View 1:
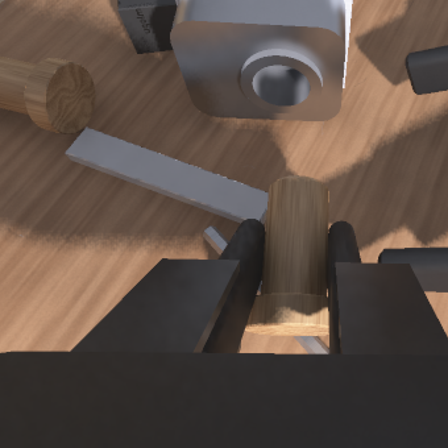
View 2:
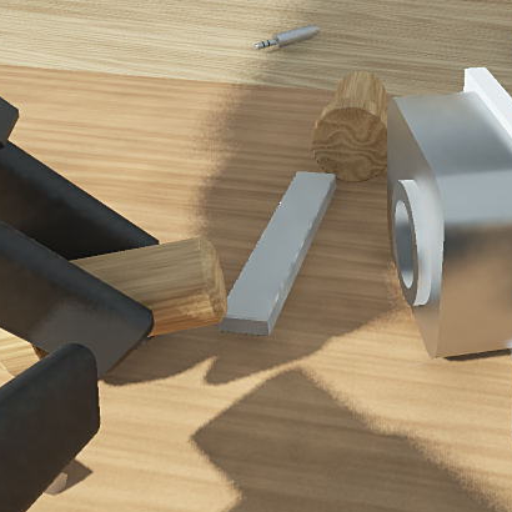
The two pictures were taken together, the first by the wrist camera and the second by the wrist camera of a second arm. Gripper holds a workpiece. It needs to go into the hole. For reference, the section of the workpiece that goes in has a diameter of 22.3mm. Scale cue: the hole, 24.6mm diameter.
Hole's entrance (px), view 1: (281, 86)
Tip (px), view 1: (299, 186)
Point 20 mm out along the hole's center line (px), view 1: (278, 124)
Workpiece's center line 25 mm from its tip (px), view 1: (296, 251)
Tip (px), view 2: (218, 278)
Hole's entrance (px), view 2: (403, 244)
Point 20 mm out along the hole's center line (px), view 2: (332, 251)
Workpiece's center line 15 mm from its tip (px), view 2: (160, 289)
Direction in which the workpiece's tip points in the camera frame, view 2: [0.98, -0.20, 0.08]
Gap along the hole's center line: 5.06 cm
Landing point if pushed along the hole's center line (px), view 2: (412, 256)
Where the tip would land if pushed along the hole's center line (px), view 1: (304, 84)
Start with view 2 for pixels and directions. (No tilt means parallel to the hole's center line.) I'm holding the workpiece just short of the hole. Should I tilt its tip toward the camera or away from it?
Away from the camera.
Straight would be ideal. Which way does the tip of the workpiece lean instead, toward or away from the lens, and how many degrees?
Toward the lens, 3°
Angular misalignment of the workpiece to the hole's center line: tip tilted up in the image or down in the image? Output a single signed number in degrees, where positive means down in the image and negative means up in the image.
-4
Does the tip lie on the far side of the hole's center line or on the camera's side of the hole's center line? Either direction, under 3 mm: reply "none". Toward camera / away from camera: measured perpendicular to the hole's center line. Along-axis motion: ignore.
Camera's side
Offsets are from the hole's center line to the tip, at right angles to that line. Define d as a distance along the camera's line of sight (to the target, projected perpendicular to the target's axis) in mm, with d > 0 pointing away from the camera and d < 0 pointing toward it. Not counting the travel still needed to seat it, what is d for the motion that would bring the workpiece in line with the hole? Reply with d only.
9.5
